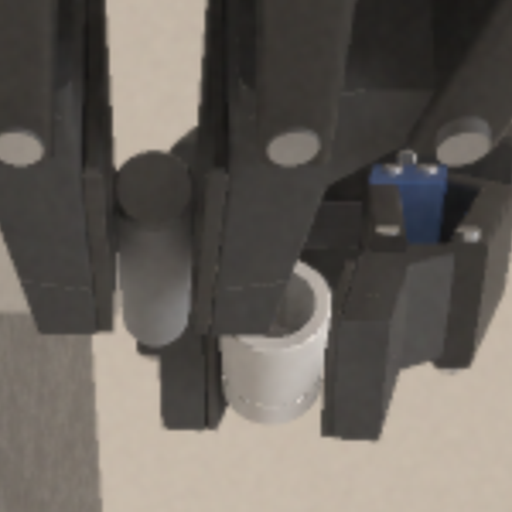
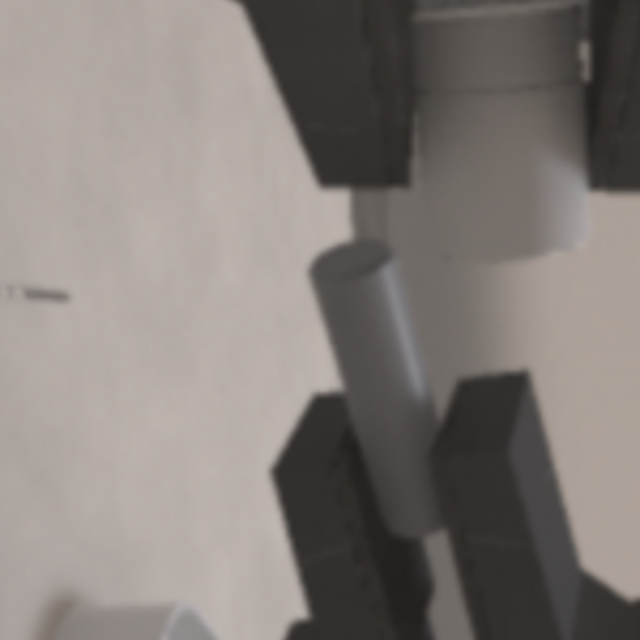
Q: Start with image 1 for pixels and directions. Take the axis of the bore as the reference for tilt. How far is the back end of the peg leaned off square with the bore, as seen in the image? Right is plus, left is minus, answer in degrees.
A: 4°

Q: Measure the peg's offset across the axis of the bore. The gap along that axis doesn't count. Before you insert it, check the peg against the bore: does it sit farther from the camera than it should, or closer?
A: Closer

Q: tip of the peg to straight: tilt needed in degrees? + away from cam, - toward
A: -12°

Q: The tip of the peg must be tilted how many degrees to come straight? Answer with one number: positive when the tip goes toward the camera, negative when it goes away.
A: +12°

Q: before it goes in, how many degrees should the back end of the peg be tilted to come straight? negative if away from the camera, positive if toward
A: -12°

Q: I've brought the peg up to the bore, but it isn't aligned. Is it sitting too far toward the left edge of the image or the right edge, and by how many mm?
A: The left edge, 19.2 mm
